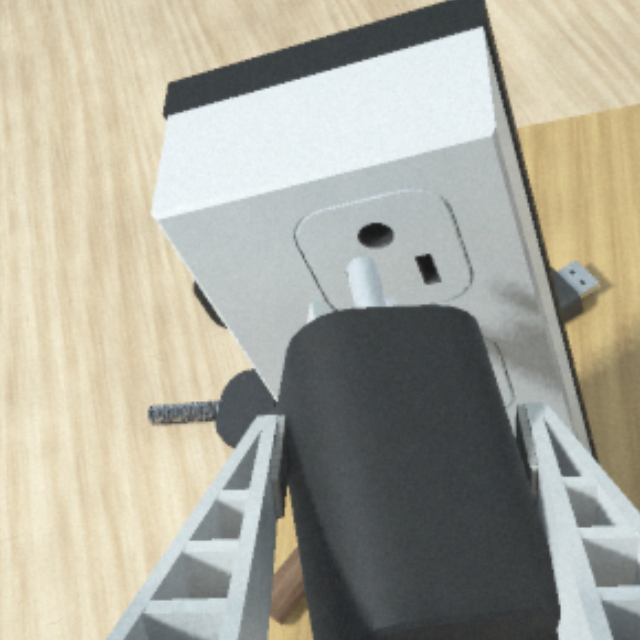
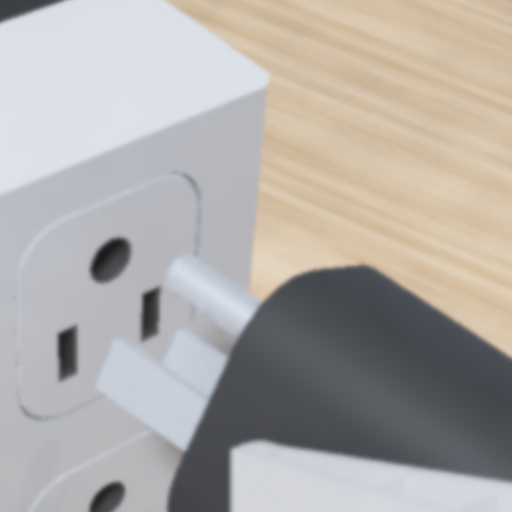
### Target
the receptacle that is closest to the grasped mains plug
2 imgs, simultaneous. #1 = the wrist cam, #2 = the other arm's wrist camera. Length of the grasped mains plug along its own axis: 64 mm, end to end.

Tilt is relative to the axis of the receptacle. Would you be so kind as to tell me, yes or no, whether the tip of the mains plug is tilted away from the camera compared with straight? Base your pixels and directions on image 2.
No
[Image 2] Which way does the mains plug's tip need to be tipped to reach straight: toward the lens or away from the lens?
Away from the lens, by 10°.
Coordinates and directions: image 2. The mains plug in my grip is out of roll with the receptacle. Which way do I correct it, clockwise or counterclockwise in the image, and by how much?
Counterclockwise, by 27°.
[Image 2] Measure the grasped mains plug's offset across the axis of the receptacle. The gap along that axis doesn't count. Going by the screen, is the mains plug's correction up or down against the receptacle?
The correction is down on the screen.
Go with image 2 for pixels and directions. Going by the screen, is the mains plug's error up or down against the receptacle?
The error is up on the screen.
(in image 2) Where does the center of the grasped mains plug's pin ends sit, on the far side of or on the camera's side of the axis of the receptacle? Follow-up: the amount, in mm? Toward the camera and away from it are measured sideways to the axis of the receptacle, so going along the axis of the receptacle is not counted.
camera's side, 7.7 mm
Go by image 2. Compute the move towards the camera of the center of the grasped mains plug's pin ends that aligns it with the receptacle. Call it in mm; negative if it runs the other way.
-7.7
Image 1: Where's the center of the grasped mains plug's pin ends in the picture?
[354, 289]
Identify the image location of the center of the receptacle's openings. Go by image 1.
[385, 258]
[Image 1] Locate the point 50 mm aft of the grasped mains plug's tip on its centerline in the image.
[420, 570]
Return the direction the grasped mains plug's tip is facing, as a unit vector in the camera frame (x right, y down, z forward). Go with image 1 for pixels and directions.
[-0.15, -0.81, 0.57]
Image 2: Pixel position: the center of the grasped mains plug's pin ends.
[156, 316]
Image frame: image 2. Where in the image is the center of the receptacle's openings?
[110, 300]
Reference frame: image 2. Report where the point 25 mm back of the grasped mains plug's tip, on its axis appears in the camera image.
[328, 435]
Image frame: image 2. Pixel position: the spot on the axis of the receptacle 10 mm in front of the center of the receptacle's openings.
[163, 344]
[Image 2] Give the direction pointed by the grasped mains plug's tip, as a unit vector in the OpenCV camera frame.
[-0.78, -0.56, 0.27]
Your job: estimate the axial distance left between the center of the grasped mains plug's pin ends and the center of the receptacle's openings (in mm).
12.3 mm
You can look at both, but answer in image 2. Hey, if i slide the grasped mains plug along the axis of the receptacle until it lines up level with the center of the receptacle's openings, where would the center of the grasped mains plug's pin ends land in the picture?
[88, 260]
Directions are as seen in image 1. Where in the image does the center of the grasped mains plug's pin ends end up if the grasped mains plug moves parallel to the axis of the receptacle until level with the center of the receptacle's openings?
[354, 234]
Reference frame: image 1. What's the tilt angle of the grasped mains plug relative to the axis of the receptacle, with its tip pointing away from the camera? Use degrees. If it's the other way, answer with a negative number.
-2
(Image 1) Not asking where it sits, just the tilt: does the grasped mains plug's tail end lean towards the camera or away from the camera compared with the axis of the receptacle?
away
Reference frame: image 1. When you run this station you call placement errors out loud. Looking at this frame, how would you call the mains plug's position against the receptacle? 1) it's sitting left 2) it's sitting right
1
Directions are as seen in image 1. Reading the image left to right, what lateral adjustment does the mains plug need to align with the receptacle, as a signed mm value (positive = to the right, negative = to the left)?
+5.3 mm
